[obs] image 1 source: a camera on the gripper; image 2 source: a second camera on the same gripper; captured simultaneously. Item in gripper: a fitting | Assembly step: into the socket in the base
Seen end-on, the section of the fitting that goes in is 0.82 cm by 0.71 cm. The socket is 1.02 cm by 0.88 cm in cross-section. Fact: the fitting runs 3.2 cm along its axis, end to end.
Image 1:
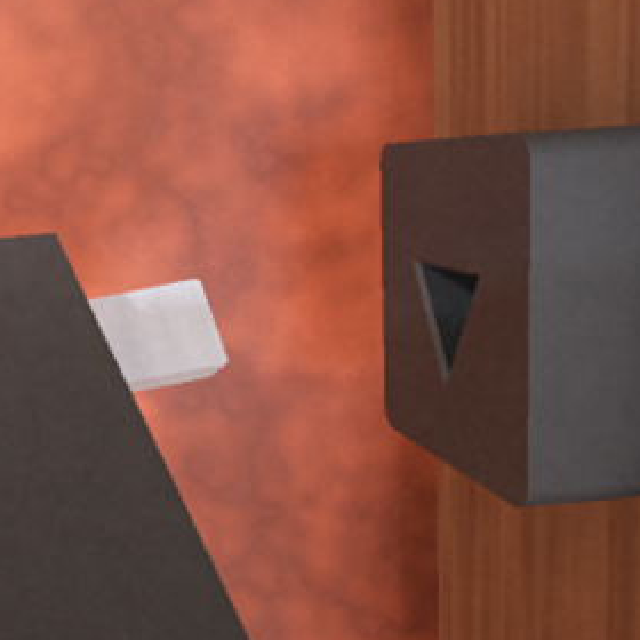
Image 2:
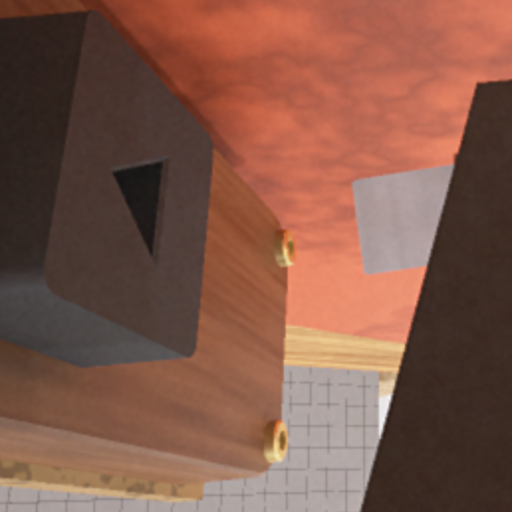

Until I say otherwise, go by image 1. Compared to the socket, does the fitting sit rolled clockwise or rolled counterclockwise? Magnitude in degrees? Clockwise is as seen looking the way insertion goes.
40° clockwise

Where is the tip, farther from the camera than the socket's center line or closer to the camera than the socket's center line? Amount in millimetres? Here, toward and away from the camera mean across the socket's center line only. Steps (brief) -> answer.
Image 1: tip at (213, 339), socket at (444, 306)
Image 2: tip at (365, 227), socket at (147, 197)
Let g be the gap along the axis, d the offset away from image 1's camera, and s the offset downward in image 1
s ≈ 0.9 mm
In image 1 it looks 16.0 mm out along the axis: 0.91 g + 0.42 d = 16.0
In image 2 it looks 4.4 mm across the axis (down is positive): -0.97 d - 0.23 s = 4.4
Solving: g = 19.8 mm, d = -4.7 mm
So: 4.7 mm closer
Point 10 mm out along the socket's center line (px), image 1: (320, 317)
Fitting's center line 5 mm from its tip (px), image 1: (147, 352)
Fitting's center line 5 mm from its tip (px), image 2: (420, 219)
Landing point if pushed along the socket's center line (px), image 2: (141, 248)
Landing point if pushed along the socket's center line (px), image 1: (474, 315)

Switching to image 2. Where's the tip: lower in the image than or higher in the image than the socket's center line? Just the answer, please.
Lower

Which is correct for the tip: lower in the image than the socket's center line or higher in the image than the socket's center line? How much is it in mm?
4.5 mm lower
